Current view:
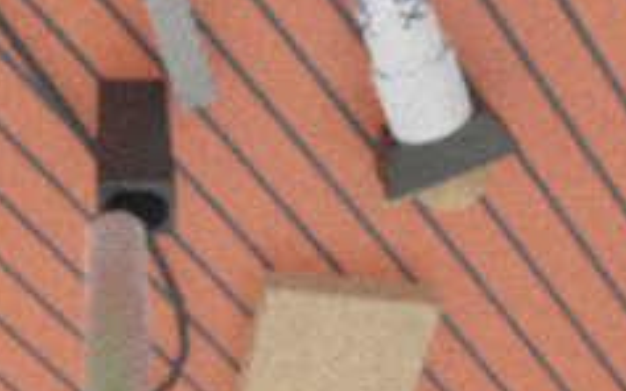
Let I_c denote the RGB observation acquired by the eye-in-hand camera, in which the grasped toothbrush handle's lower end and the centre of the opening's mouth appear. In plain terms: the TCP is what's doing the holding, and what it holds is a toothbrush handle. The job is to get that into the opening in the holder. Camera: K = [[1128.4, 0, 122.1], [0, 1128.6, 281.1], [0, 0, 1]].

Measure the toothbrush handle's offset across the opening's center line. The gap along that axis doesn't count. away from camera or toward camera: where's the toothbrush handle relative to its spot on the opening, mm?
toward camera, 1.7 mm
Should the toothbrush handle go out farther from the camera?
Yes
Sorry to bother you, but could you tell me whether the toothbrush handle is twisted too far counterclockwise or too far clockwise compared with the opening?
Counterclockwise
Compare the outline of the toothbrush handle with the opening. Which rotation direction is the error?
Counterclockwise
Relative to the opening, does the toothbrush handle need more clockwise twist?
Yes.
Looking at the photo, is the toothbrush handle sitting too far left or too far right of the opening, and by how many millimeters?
Too far left, 3.5 mm
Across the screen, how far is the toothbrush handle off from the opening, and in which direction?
3.5 mm to the left
